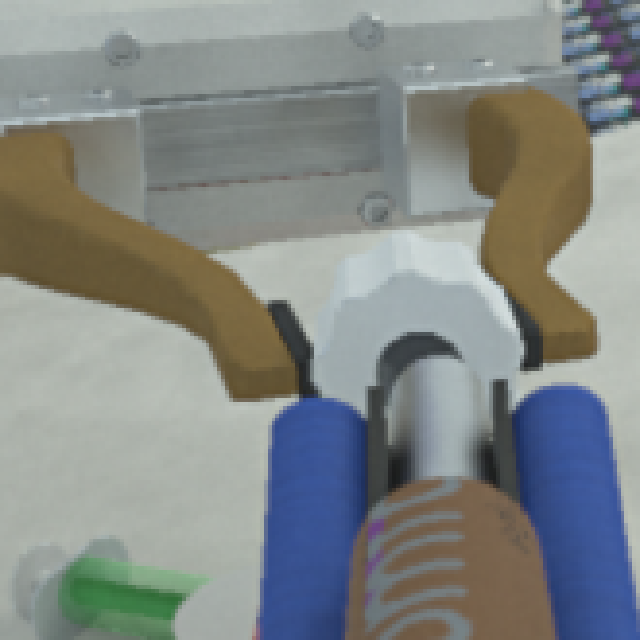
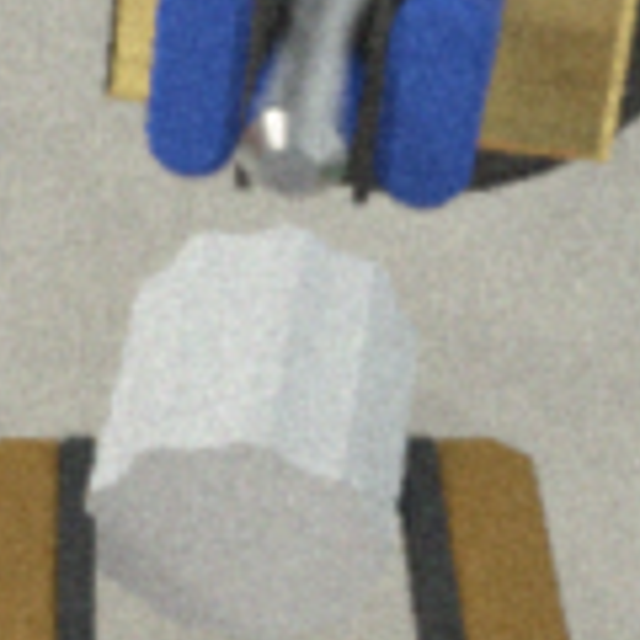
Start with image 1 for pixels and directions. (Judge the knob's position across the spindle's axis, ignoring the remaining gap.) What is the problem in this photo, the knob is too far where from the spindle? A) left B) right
A
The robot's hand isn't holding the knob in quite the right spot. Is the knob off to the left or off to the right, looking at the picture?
It's off to the left.
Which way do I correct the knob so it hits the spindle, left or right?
right
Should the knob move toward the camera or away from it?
toward
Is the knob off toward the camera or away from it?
away
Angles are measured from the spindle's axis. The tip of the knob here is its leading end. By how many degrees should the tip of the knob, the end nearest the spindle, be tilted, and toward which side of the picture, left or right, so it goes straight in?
2° to the left
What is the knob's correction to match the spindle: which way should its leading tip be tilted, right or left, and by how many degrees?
Left, 2 degrees
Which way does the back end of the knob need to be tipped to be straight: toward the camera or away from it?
The back end needs to be tipped toward the camera.
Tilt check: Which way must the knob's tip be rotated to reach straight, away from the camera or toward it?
The tip must be rotated 3° away from the camera.
